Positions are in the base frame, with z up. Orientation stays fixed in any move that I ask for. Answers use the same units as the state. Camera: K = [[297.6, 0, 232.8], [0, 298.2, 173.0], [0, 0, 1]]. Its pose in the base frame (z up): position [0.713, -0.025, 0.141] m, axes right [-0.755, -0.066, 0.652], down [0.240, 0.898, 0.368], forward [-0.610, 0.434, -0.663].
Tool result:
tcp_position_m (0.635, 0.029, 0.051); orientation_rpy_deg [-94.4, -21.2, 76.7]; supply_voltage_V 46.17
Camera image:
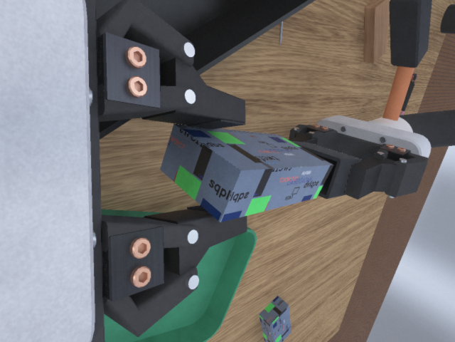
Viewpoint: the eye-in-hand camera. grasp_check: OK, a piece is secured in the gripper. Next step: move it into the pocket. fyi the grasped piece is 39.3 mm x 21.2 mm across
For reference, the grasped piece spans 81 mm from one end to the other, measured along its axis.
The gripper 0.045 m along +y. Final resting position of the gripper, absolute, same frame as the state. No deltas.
(0.635, 0.074, 0.051)
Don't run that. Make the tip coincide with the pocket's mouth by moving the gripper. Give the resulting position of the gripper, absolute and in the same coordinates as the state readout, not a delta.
(0.616, 0.039, 0.044)
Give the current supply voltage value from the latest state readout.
46.17 V
